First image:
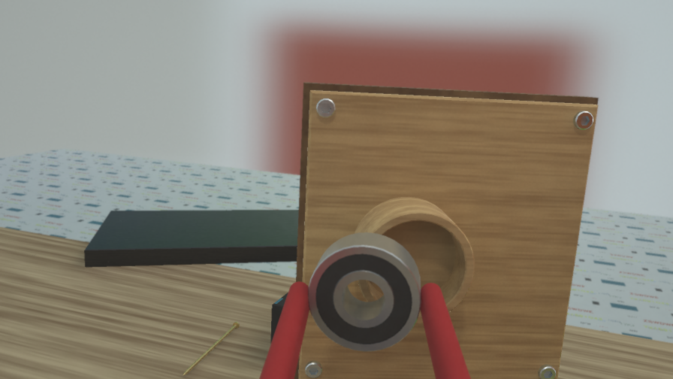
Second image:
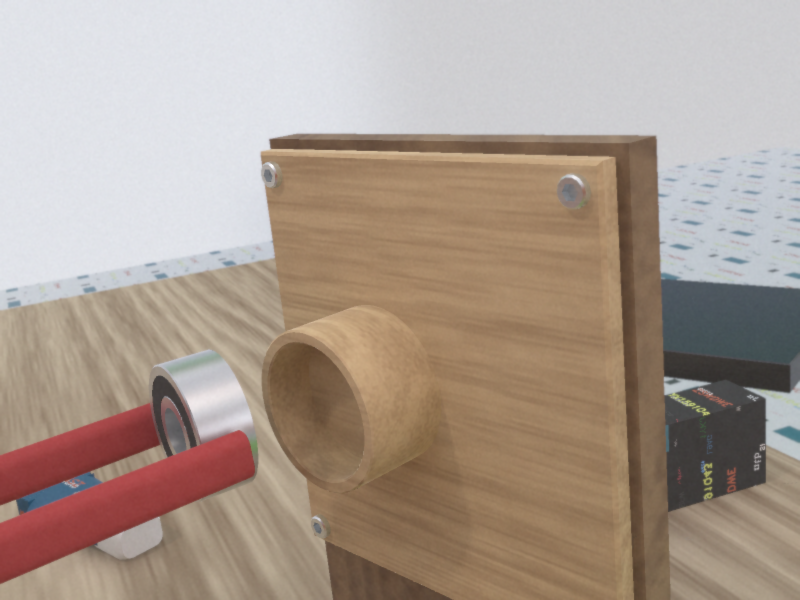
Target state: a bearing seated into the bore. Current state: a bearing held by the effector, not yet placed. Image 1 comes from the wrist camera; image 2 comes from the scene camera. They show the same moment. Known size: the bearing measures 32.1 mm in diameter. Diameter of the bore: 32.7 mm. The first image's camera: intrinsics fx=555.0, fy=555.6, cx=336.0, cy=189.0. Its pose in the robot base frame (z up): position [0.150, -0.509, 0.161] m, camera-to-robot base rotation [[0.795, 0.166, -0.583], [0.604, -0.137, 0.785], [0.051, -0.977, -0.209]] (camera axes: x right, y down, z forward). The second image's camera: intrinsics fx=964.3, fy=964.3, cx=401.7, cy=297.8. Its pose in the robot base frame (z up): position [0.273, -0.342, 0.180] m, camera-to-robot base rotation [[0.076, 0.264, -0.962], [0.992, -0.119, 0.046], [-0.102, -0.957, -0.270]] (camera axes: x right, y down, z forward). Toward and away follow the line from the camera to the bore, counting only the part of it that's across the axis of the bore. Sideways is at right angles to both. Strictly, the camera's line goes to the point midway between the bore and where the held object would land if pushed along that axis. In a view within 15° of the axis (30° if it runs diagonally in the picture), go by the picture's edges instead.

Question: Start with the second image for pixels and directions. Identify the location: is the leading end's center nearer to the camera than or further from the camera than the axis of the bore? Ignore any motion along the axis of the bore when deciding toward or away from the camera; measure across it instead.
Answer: Further
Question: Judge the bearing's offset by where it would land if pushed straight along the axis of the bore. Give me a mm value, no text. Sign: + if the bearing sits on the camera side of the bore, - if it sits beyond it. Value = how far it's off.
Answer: -15.9
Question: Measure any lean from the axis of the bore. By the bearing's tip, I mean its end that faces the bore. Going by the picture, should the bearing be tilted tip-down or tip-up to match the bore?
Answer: tip-up
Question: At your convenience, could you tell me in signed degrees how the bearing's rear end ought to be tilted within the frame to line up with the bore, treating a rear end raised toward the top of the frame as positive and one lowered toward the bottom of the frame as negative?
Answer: -4°
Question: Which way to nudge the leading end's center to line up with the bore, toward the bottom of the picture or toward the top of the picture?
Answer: Down
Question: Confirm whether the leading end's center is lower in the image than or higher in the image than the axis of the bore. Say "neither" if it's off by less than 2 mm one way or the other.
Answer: Higher
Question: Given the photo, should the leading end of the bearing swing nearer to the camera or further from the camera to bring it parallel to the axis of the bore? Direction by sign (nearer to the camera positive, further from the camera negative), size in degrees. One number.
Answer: -11
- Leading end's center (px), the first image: [367, 283]
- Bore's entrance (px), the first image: [416, 269]
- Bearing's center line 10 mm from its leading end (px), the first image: [364, 296]
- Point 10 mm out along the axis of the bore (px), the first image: [422, 281]
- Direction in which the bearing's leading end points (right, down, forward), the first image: [0.14, -0.22, 0.97]
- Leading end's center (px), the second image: [226, 416]
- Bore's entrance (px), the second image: [313, 413]
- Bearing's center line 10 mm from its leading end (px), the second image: [185, 430]
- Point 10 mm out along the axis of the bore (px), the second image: [278, 428]
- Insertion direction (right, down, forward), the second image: [0.70, -0.26, 0.66]
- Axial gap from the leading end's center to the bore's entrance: 11.7 mm
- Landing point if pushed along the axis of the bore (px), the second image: [267, 399]
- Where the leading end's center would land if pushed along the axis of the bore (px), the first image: [363, 269]
